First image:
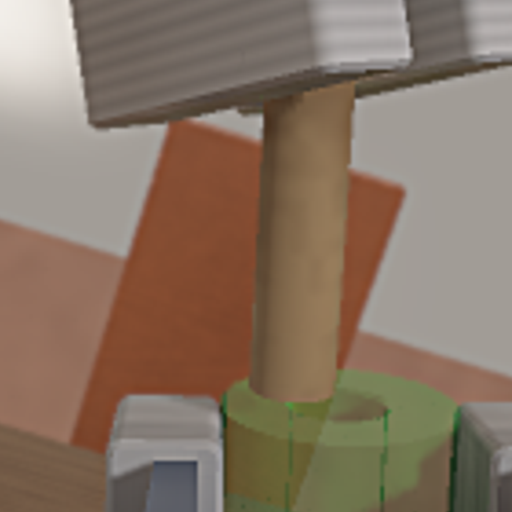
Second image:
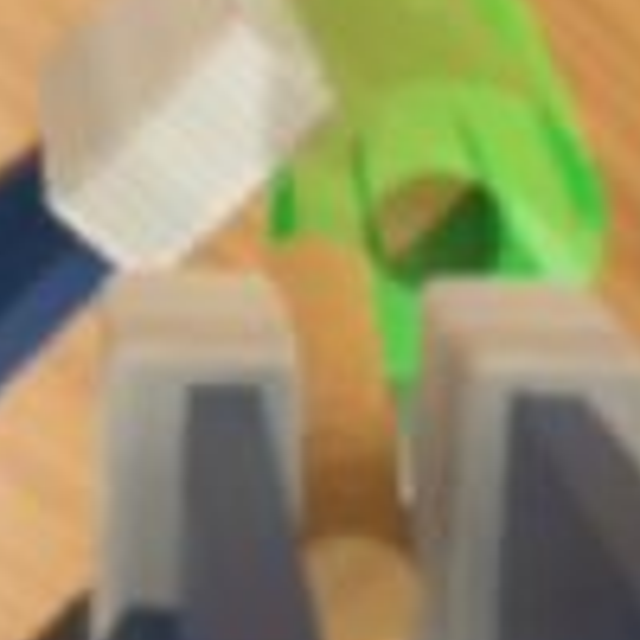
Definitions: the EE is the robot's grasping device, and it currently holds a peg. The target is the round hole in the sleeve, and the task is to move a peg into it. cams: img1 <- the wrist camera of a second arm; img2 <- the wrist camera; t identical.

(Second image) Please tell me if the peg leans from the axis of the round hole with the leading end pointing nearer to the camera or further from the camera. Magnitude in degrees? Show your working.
Leading end at (309,283)
20 mm back along its center line: (334,479)
If it were straight, that would be at (336,468)
The difference has a component of 10.5 px further from the camera
At about 16.89 px/mm, that's 10.5 / 16.89 = 0.6 mm
Its tail end leans asin(0.6 / 20) = 2° that way, so its leading end points nearer to the camera
So: 2 degrees nearer

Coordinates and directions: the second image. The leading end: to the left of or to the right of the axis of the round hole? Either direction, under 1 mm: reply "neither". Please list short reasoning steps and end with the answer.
Leading end at (309,283), round hole at (435,235)
Gap along the axis ≈ 3.4 mm
Pushed straight in, it lands at (305,256)
Its miss has a component of 131.5 px to the left
Scale that way ≈ 16.98 px/mm
Offset = 131.5 / 16.98 = 7.7 mm
So: Left
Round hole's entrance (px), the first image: (339,404)
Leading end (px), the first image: (291,388)
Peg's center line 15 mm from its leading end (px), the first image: (303,201)
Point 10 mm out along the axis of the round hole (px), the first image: (344,288)
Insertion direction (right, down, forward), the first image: [-0.02, 0.97, 0.22]
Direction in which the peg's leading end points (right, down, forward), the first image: [-0.04, 0.97, 0.25]
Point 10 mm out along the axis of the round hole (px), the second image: (456,316)
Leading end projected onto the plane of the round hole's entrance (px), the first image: (290,429)

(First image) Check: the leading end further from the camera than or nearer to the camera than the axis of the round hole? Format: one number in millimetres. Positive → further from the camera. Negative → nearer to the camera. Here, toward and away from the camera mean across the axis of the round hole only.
-6.7

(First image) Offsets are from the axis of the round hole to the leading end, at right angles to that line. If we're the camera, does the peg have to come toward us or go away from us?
away from us
